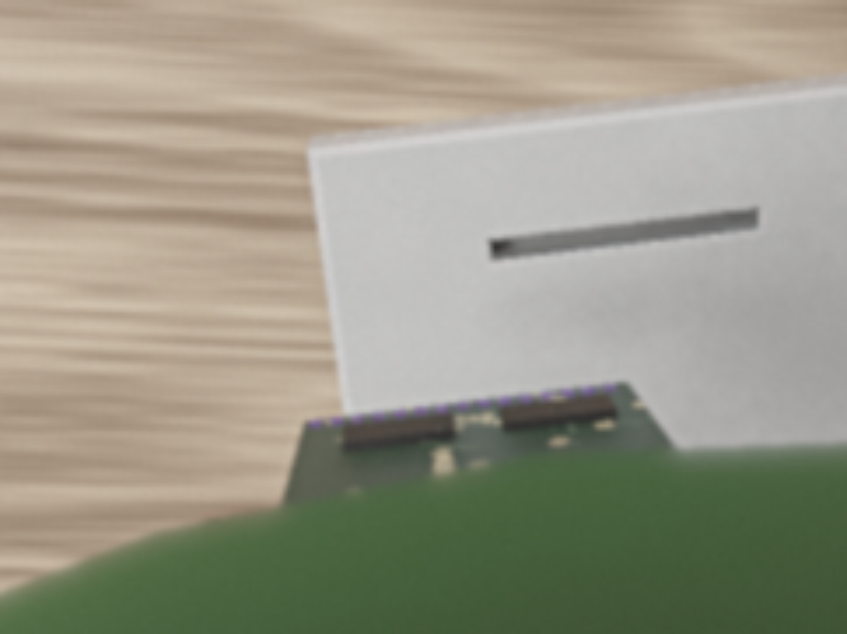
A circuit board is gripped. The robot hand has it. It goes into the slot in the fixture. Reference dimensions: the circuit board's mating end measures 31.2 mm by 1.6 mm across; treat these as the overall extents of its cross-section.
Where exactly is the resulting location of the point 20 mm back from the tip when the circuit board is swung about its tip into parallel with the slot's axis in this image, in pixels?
(476, 472)

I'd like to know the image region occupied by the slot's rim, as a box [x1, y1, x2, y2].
[489, 209, 761, 262]

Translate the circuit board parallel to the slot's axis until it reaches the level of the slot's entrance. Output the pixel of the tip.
(453, 313)

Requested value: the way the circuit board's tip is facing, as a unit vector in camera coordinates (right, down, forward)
[-0.05, -0.19, 0.98]

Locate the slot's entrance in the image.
(625, 235)

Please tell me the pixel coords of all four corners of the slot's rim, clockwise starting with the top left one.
(489, 241), (759, 209), (761, 230), (492, 262)

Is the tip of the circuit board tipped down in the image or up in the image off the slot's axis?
Down

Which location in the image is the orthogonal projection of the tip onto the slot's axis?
(681, 313)

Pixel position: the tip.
(467, 408)

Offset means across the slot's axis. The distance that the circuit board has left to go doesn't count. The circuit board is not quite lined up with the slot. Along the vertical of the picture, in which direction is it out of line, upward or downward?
Downward

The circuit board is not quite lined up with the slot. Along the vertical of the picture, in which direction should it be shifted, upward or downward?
Upward
